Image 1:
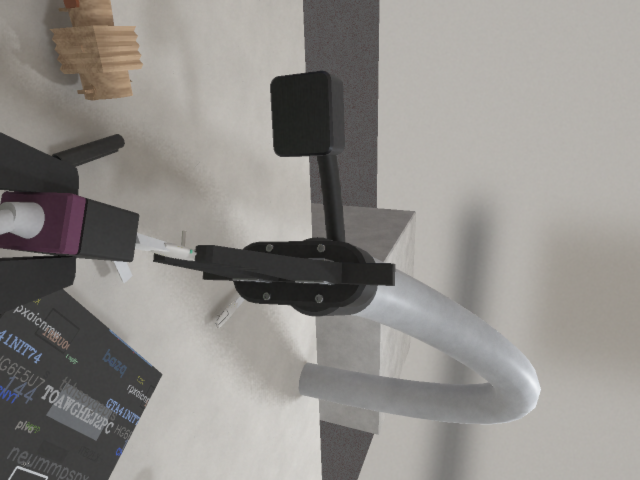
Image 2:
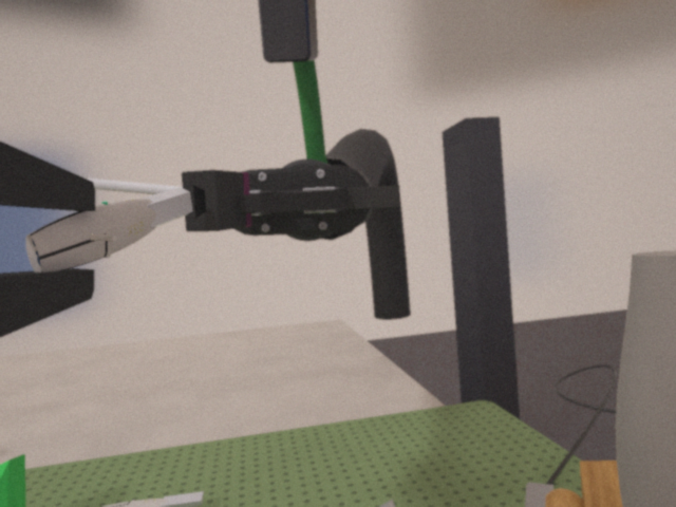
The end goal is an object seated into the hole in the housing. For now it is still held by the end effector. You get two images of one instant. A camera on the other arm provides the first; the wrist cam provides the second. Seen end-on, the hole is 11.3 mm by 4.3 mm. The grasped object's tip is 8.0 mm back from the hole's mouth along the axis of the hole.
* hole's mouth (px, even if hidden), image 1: (105, 235)
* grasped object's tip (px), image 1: (125, 237)
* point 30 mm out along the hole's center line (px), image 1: (169, 248)
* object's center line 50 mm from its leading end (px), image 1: (189, 255)
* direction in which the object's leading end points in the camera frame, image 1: [-0.09, -0.14, -0.99]
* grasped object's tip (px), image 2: (187, 201)
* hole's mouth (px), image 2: (199, 201)
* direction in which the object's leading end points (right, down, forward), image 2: [0.30, -0.30, 0.91]
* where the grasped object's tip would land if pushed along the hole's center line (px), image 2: (201, 201)
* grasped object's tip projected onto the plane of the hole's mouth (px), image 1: (106, 233)
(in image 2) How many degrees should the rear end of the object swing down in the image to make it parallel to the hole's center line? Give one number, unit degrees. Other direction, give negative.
-10
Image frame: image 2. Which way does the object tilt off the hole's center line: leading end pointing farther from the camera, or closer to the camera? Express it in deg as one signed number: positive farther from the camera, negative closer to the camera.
0
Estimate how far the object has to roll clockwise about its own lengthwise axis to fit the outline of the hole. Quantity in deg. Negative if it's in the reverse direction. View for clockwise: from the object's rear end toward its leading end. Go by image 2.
-3
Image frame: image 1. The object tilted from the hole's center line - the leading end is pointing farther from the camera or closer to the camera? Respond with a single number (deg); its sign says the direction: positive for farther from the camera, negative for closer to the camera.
-10
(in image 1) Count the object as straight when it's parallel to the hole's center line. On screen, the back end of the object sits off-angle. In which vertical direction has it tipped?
Down
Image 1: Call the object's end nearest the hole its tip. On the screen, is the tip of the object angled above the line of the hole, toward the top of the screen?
Yes
